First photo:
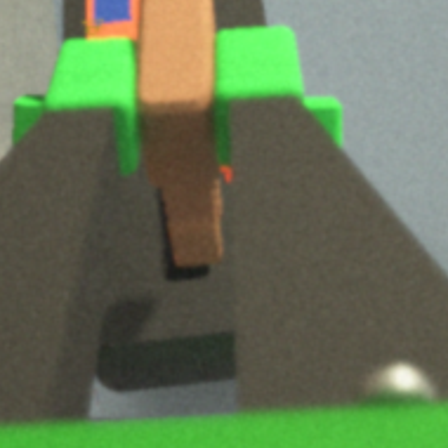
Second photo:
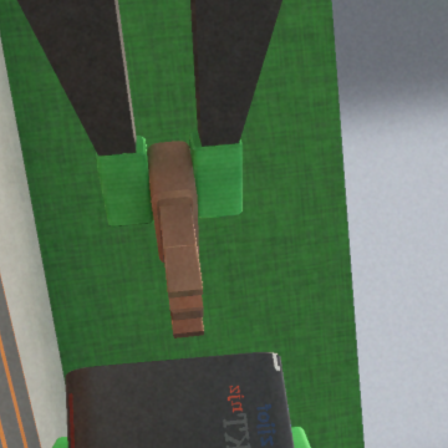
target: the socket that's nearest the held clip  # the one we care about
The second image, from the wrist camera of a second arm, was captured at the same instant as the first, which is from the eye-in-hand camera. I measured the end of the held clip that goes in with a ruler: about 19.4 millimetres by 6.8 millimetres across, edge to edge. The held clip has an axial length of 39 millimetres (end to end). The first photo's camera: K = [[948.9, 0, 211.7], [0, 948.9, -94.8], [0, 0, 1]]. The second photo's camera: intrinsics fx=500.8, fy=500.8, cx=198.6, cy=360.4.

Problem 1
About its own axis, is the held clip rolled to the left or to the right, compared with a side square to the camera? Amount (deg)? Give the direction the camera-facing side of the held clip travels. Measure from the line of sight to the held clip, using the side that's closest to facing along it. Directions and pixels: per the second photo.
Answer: Right, 1°

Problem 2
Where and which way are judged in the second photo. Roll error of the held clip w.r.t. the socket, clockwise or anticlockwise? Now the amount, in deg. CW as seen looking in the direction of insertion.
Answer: Clockwise, 3°

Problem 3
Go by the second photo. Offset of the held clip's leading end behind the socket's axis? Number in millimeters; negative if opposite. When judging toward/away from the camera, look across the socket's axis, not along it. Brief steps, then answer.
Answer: The second photo: tip at (187, 315), socket at (176, 383)
The first photo: tip at (198, 212), socket at (181, 218)
Let g be the gap along the axis, d the offset away from the second photo's camera, and s the offset to the right in the second photo
s ≈ 3.6 mm
In the second photo it looks 13.7 mm out along the axis: 0.97 g - 0.22 d = 13.7
In the first photo it looks 0.2 mm out along the axis: 0.36 g + 0.91 d - 0.19 s = 0.2
Solving: g = 13.2 mm, d = -4.2 mm
So: -4.2

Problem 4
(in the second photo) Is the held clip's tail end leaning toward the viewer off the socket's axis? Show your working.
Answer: Tip at (187, 315)
30 mm back along its center line: (174, 208)
If it were straight, that would be at (173, 189)
The difference has a component of 16.3 px away from the viewer
At about 2.51 px/mm, that's 16.3 / 2.51 = 6.5 mm
Its tail end leans asin(6.5 / 30) = 13° that way, so its tip points toward the viewer
So: No

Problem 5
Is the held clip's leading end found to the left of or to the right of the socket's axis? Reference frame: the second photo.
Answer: Right
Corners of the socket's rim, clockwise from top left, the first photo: (155, 163), (199, 158), (210, 277), (162, 283)
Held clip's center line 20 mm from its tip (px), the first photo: (186, 130)
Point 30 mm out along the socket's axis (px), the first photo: (164, 140)
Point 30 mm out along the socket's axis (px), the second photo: (164, 253)
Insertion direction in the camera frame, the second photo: [0.11, 0.96, -0.26]
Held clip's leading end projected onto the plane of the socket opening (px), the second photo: (193, 376)
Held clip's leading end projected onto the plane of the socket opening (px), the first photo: (204, 242)

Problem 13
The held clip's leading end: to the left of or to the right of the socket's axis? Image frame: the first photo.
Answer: Right

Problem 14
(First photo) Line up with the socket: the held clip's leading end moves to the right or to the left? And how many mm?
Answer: Left, 2.8 mm
